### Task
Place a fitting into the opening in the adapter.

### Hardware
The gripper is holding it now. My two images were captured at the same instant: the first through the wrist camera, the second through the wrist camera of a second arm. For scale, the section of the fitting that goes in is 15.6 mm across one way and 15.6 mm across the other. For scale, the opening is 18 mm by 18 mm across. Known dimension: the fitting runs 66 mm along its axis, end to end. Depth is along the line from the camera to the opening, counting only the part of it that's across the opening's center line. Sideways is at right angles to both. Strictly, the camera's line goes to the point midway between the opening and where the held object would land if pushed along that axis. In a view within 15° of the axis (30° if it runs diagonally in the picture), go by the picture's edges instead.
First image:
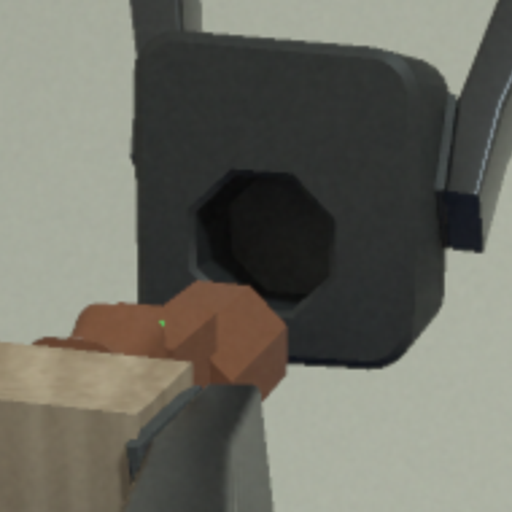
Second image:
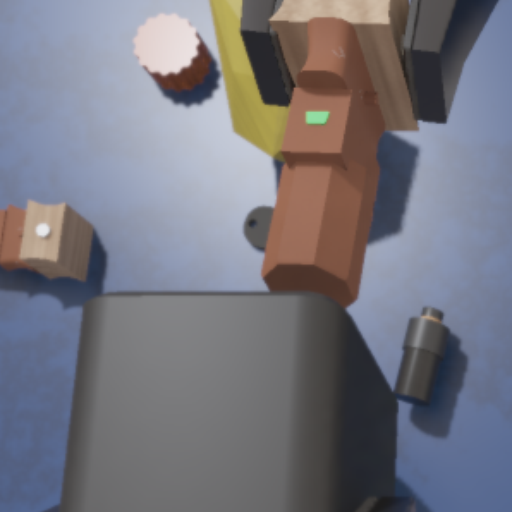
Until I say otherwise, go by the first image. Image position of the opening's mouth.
(261, 244)
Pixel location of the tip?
(226, 342)
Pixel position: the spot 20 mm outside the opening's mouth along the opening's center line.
(228, 257)
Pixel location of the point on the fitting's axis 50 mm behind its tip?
(78, 479)
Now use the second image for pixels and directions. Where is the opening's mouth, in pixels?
(280, 368)
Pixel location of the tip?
(309, 290)
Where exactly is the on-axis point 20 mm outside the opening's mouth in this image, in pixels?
(288, 258)
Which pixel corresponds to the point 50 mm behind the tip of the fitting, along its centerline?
(348, 79)
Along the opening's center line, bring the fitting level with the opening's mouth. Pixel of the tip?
(303, 393)
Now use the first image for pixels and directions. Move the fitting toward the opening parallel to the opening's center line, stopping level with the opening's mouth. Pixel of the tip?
(259, 322)
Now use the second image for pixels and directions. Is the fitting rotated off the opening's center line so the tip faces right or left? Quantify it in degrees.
left, 6°
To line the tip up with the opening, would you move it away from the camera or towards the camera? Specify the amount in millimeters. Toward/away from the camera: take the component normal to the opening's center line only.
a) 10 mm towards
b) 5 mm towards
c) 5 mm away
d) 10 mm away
a
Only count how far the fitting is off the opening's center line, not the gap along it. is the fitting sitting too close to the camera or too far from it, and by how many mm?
too far from the camera, 10 mm
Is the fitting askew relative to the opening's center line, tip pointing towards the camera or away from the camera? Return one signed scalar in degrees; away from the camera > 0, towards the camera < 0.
-6
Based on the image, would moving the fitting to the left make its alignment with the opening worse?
No
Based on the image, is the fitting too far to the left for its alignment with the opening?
No
